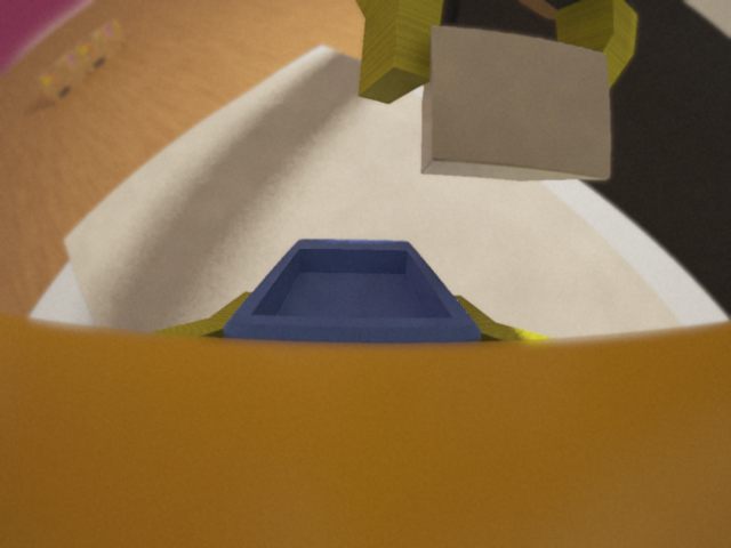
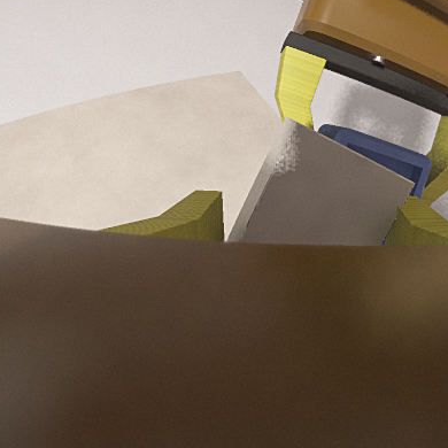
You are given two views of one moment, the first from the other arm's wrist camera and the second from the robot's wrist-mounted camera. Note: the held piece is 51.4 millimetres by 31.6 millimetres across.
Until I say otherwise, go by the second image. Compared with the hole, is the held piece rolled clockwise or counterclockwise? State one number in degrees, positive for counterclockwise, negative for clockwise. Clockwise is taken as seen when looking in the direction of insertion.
-9
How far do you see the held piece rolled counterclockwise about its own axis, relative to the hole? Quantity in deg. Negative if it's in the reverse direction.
-9
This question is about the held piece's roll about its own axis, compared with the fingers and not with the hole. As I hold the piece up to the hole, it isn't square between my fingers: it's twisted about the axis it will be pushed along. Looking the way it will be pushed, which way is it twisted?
Clockwise
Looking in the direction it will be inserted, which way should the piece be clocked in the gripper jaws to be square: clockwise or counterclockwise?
Counterclockwise
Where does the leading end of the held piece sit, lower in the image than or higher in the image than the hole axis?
Higher
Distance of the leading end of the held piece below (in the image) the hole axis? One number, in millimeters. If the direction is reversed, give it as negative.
-10
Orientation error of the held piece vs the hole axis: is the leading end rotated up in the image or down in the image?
Up
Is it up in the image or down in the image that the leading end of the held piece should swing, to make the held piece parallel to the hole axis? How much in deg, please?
Down, 2°
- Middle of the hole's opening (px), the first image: (352, 272)
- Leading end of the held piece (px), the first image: (491, 174)
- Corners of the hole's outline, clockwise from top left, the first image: (299, 248), (406, 250), (453, 318), (250, 314)
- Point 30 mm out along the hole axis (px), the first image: (355, 139)
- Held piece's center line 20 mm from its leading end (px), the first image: (492, 91)
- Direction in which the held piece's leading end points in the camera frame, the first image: [-0.02, 0.97, 0.25]
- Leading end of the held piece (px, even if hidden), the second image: (295, 220)
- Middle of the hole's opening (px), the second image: (364, 221)
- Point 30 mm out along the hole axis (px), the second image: (395, 250)
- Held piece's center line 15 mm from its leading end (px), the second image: (302, 240)
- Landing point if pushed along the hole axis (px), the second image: (286, 199)
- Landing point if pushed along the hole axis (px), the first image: (483, 275)
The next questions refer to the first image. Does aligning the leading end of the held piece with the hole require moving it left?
Yes
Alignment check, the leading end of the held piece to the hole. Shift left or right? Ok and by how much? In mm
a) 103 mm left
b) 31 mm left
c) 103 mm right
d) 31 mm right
b
